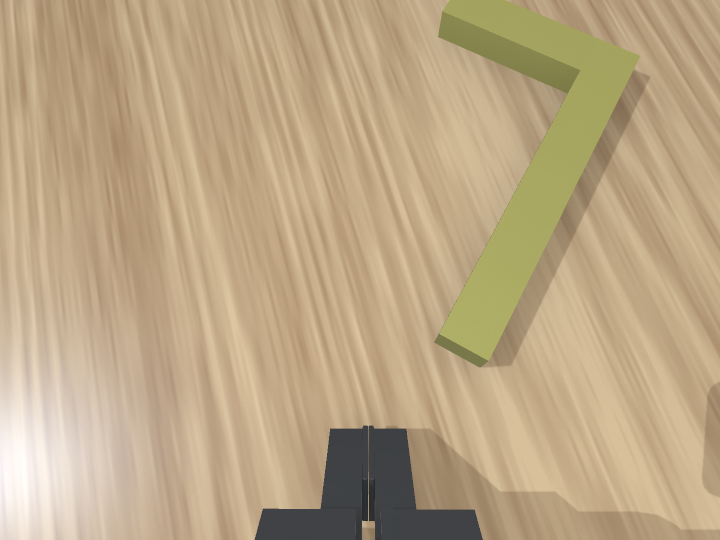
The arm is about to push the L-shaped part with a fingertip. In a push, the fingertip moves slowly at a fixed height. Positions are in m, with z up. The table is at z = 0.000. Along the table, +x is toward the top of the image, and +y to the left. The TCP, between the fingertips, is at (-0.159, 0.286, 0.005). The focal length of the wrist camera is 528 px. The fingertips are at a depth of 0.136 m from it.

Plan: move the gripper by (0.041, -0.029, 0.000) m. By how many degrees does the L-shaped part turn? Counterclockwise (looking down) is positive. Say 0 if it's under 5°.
0
